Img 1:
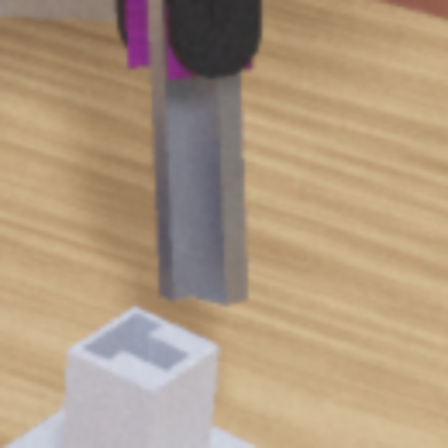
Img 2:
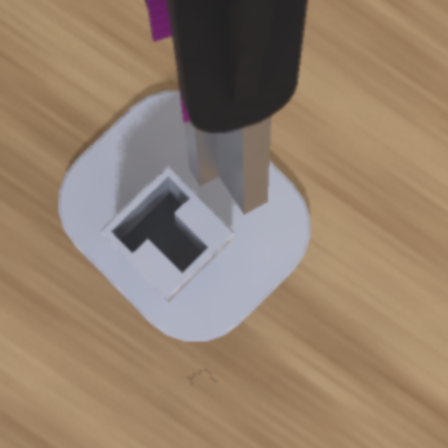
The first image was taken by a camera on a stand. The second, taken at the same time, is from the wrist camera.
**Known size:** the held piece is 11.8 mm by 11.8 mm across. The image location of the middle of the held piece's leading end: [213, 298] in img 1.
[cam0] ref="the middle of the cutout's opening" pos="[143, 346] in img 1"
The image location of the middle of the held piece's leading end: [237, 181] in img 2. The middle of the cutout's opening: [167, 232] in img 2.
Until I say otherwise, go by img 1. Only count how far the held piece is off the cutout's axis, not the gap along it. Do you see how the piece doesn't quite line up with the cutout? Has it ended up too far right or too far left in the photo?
It's ended up too far right.
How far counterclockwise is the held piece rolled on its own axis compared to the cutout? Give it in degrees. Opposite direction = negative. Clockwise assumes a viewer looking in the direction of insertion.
-14
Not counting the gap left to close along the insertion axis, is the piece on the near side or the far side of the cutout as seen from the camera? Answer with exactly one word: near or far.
far
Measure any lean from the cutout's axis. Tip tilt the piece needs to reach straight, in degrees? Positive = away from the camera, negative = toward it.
+18°
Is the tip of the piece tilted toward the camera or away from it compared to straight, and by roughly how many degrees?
Toward the camera, 18°
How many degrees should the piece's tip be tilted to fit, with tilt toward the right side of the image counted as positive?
-7°
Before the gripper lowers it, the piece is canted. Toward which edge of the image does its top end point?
Left
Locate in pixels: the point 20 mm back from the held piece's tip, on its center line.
[208, 172]
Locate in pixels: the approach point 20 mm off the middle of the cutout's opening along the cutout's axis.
[152, 233]
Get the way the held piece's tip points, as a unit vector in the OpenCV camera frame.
[0.03, 0.99, 0.15]
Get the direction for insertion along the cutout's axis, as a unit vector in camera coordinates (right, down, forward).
[-0.10, 0.89, 0.44]
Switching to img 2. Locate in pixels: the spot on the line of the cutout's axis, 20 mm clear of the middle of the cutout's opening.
[165, 221]
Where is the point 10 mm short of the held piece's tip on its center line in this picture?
[237, 153]
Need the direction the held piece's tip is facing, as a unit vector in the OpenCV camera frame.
[0.00, 0.41, 0.91]
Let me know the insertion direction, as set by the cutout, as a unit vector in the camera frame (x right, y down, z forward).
[-0.06, 0.10, 0.99]
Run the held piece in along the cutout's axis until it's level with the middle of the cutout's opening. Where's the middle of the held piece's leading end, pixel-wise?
[236, 183]
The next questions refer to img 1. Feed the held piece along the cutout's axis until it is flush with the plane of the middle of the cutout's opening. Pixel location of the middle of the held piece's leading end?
[211, 314]
